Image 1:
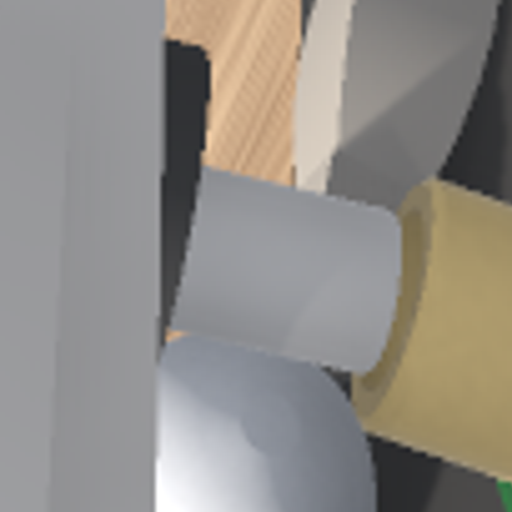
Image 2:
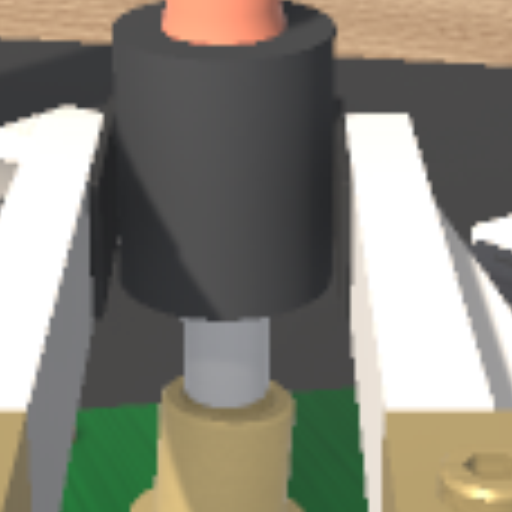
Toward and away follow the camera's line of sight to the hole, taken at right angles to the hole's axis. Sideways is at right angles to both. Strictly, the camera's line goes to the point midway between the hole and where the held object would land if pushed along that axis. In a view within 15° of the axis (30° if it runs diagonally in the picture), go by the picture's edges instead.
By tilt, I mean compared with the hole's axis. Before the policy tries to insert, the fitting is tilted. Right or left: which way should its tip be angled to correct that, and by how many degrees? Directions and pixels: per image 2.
Left, 4 degrees
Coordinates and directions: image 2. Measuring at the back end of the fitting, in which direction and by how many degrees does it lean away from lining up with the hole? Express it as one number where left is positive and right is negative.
+4°
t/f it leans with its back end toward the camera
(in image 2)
true
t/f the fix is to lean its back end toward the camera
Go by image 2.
false
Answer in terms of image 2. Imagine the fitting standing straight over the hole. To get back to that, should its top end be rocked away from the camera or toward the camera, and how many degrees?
Away from the camera, 4 degrees.
